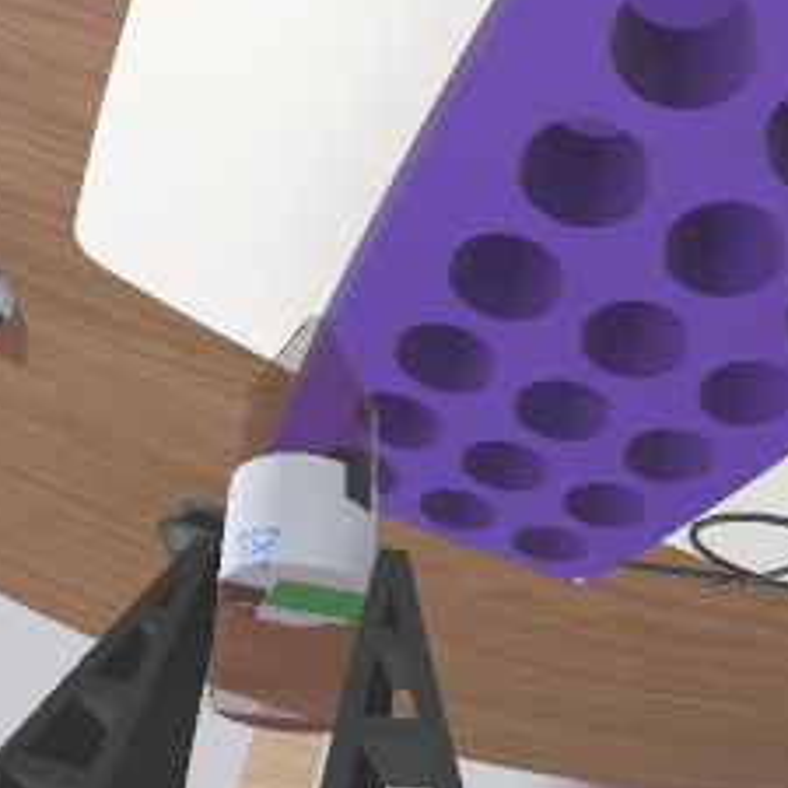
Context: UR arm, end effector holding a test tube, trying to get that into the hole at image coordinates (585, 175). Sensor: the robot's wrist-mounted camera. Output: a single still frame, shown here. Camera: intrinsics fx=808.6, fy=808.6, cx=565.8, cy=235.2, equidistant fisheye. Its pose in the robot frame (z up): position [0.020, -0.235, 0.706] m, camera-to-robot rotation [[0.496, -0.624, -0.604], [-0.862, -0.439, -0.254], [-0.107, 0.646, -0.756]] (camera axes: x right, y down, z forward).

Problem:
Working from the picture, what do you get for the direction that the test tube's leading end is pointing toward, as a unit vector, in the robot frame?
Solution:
[-0.10, 0.21, -0.97]

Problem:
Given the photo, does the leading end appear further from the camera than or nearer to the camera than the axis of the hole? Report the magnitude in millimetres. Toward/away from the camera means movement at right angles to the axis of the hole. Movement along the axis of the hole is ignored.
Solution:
28.1 mm further

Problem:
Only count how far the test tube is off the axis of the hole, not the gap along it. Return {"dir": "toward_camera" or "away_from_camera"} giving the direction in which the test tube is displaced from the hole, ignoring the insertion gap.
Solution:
{"dir": "away_from_camera"}

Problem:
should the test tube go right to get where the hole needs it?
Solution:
yes

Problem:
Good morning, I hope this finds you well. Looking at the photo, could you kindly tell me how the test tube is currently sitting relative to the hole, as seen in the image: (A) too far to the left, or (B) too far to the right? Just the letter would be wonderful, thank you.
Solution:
A

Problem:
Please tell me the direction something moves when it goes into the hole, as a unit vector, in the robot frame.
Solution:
[0.00, 0.00, -1.00]

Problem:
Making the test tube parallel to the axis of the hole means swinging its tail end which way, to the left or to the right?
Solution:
left

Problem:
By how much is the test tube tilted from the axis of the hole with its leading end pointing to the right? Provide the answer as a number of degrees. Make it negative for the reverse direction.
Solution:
-13

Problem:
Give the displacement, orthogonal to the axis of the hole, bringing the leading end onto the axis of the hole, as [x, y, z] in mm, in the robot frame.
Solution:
[34.2, -27.6, 0.0]
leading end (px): (319, 325)
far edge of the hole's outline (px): (563, 224)
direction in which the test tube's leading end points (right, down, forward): [-0.13, -0.66, 0.74]
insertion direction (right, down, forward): [0.11, -0.65, 0.76]
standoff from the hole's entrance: 23.4 mm
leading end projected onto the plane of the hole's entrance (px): (360, 233)
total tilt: 13 deg
